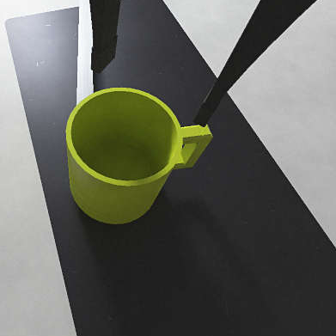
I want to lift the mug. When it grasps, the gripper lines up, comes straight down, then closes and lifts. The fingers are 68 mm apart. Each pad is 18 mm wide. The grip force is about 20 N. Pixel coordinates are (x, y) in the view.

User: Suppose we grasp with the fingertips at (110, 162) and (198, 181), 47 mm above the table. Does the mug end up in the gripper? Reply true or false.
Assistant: true
